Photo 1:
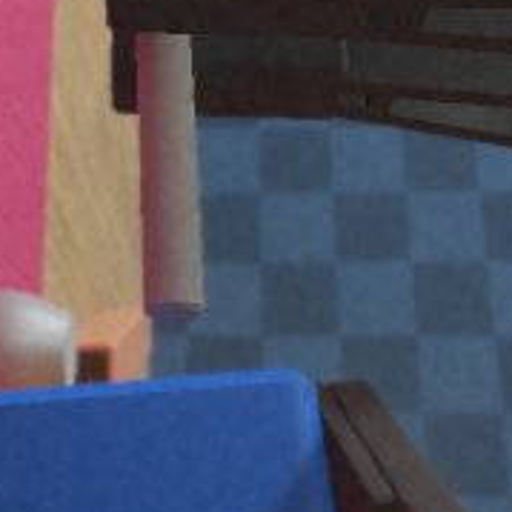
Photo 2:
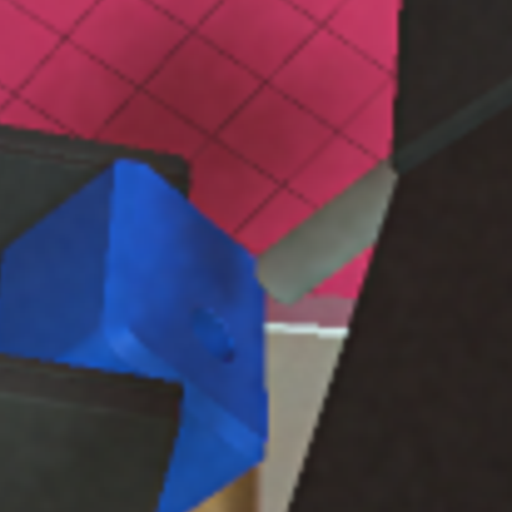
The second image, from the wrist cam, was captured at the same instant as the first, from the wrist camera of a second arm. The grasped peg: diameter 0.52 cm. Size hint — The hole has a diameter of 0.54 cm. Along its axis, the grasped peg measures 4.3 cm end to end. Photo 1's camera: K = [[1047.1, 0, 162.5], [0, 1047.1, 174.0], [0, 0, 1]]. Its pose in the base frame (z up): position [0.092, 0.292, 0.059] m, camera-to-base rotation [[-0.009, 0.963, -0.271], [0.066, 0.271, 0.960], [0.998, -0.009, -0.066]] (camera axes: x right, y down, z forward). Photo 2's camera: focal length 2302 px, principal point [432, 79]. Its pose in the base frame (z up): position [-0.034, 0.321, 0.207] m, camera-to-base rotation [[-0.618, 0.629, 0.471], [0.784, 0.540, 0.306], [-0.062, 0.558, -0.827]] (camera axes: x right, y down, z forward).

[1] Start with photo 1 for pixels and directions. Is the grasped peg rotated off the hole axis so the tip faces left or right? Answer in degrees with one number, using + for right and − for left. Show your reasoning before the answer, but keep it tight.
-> Tip at [174, 316]
20 mm back along its center line: [165, 108]
If it were straight, that would be at [155, 113]
The difference has a component of 11.2 px right
At about 10.72 px/mm, that's 11.2 / 10.72 = 1.0 mm
Its back end leans asin(1.0 / 20) = 3° that way, so its tip points left
Answer: -3
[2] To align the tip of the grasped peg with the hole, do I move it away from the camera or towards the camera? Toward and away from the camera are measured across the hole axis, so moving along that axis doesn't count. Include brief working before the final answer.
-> Photo 1: tip at [174, 316], hole at [175, 412]
Photo 2: tip at [272, 282], hole at [213, 333]
Let g be the gap along the axis, d the offset away from photo 1's camera, and s the offset to the right in photo 1
s ≈ 0.6 mm
In photo 1 it looks 7.9 mm out along the axis: 0.97 g - 0.25 d = 7.9
In photo 2 it looks -0.5 mm across the axis (down is positive): 0.89 d + 0.47 s = -0.5
Solving: g = 7.9 mm, d = -0.9 mm
Answer: away
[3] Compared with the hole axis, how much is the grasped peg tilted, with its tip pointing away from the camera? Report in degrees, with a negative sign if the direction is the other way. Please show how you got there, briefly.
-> Tip at [174, 316]
20 mm back along its center line: [165, 108]
If it were straight, that would be at [155, 113]
The difference has a component of 4.7 px towards the camera
At about 5.45 px/mm, that's 4.7 / 5.45 = 0.9 mm
Its back end leans asin(0.9 / 20) = 3° that way, so its tip points away from the camera
Answer: +3
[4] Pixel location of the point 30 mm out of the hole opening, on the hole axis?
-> [147, 100]
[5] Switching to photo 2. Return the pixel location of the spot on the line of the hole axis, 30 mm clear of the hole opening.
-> [474, 141]
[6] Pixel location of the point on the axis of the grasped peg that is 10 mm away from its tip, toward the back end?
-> [356, 218]
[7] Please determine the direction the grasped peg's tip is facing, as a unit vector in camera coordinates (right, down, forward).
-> [-0.73, 0.57, 0.38]
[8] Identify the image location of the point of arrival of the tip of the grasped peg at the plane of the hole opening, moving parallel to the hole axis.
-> [205, 331]
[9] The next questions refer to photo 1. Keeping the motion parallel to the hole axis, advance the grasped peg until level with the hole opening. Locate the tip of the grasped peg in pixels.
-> [183, 408]
